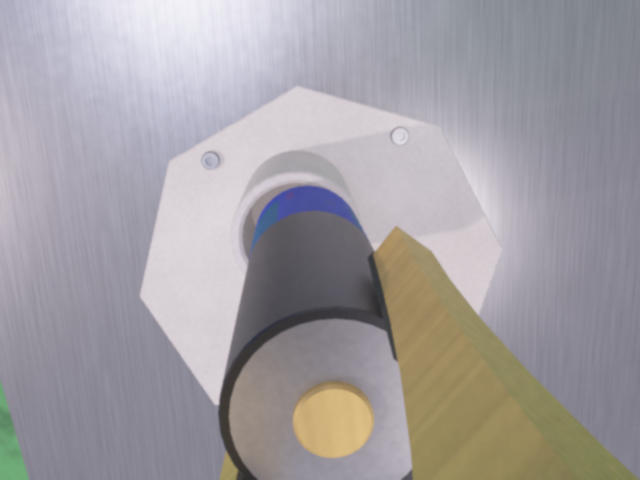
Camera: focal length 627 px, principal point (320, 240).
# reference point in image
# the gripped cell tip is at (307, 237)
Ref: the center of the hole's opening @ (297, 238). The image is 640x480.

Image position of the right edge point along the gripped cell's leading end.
(359, 236)
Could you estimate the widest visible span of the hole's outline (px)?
111
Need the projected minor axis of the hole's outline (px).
106
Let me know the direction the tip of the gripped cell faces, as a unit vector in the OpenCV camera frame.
[-0.05, -0.24, 0.97]
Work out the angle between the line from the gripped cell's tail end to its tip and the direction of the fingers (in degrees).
4
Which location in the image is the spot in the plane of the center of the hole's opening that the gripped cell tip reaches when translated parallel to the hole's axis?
(307, 234)
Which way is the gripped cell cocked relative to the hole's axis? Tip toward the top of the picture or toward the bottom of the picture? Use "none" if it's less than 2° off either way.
none
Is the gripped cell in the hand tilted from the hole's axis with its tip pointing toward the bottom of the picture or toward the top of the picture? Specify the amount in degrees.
1° down
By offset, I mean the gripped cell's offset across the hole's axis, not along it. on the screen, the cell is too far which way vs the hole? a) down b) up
b
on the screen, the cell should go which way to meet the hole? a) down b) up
a
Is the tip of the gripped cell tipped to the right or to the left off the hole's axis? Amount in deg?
1° left
